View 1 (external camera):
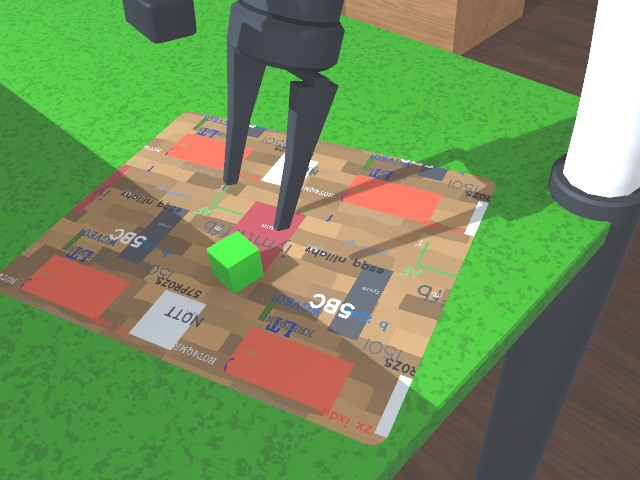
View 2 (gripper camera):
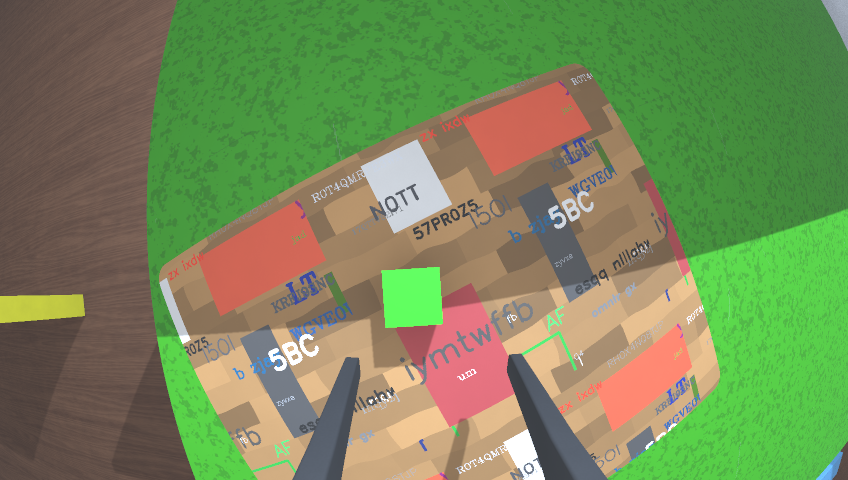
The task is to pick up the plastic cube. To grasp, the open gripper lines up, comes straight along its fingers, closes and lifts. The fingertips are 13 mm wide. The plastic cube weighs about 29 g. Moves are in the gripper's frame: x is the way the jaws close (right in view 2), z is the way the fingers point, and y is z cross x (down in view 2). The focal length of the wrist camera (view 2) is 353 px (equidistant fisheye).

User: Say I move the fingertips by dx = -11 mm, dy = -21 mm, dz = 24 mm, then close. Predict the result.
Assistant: The fingers miss it, and close on air.

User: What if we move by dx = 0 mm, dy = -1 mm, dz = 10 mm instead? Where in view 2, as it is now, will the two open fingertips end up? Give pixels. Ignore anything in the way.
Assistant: [362, 353] and [503, 351]
